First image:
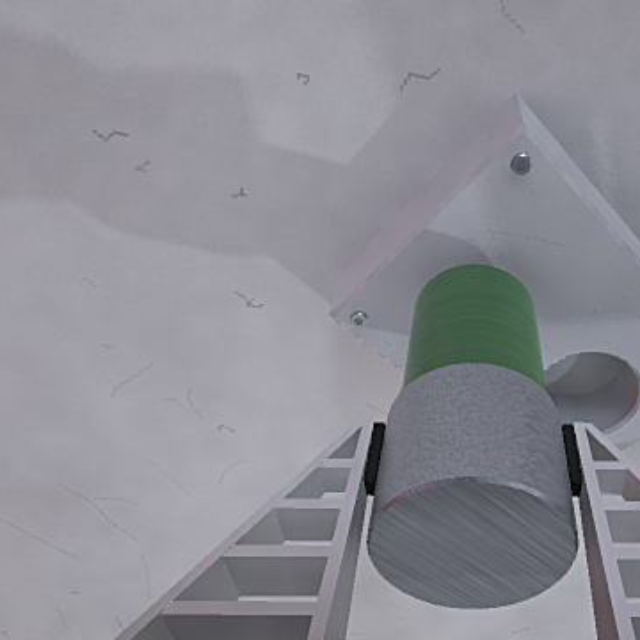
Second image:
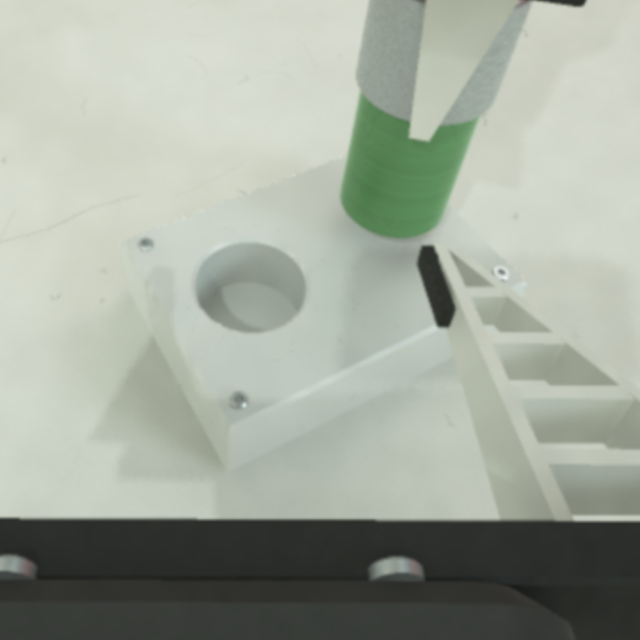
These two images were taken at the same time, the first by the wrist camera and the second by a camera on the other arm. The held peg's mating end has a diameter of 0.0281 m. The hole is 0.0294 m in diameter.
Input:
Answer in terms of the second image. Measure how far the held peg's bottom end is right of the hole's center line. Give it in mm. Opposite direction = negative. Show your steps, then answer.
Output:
Leading end at (392, 198), hole at (250, 282)
Gap along the axis ≈ 10.1 mm
Pushed straight in, it lands at (385, 223)
Its miss has a component of 121.8 px right
Scale that way ≈ 3.72 px/mm
Offset = 121.8 / 3.72 = 32.7 mm
So: +32.7

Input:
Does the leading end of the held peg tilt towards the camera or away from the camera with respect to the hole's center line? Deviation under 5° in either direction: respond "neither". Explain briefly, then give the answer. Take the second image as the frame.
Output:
If it were straight, the held peg would be seen about 45° from end-on
It's seen about 46° from end-on
Its tail end leans 46 - 45 = 1° away from the camera, so its leading end points towards the camera
So: neither

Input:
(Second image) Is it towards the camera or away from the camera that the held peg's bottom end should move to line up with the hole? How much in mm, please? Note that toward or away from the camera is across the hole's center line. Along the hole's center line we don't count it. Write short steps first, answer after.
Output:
The second image: leading end at (392, 198), hole at (250, 282)
The first image: leading end at (474, 321), hole at (586, 398)
Let g be the gap along the axis, d the offset away from the second image's camera, and s the offset to the right in the second image
s ≈ 32.8 mm
In the second image it looks 25.0 mm out along the axis: 0.59 g + 0.79 d - 0.12 s = 25.0
In the first image it looks -23.1 mm out along the axis: 0.64 g - 0.18 d - 0.74 s = -23.1
Solving: g = 10.0 mm, d = 29.1 mm
So: Towards, 29.1 mm

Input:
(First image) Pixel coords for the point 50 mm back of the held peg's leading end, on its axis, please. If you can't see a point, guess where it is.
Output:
(473, 479)

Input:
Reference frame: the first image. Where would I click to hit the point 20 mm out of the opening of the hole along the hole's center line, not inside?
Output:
(597, 448)

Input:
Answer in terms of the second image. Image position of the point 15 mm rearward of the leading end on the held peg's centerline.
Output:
(403, 157)

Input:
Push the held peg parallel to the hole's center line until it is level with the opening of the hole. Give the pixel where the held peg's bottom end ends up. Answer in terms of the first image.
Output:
(474, 298)

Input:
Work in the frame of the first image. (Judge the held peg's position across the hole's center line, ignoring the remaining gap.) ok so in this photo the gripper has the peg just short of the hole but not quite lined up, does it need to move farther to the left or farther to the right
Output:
farther to the right

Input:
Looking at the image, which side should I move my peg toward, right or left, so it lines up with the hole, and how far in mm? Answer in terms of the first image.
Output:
Right, 24.5 mm
